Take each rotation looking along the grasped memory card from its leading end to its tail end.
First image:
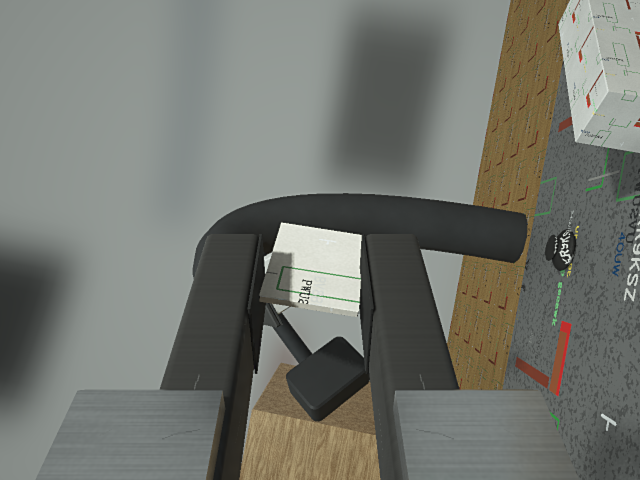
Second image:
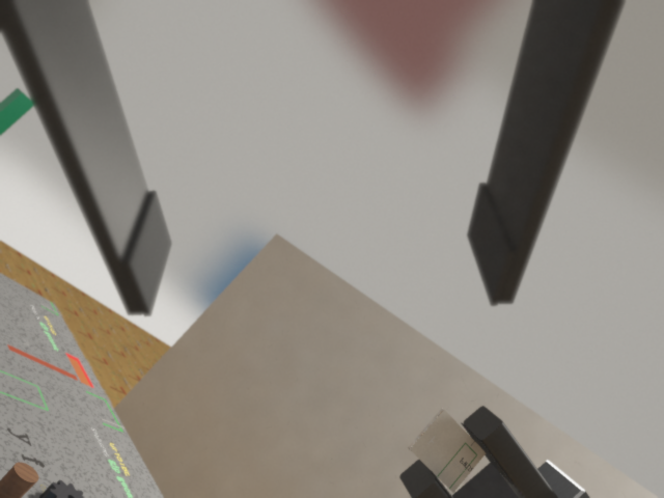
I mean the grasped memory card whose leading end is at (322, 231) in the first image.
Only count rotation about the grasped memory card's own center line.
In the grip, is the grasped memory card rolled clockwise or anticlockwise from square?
anticlockwise
